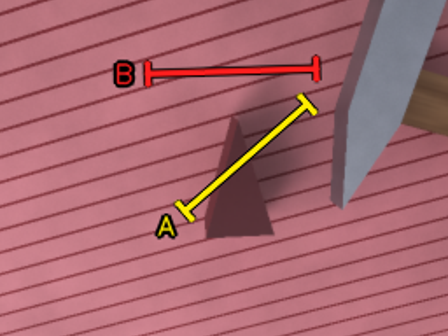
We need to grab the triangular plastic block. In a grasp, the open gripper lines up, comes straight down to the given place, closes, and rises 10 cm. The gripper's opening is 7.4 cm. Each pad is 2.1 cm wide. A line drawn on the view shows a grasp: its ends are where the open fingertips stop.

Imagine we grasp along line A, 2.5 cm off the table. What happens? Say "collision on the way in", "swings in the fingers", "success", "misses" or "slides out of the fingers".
success
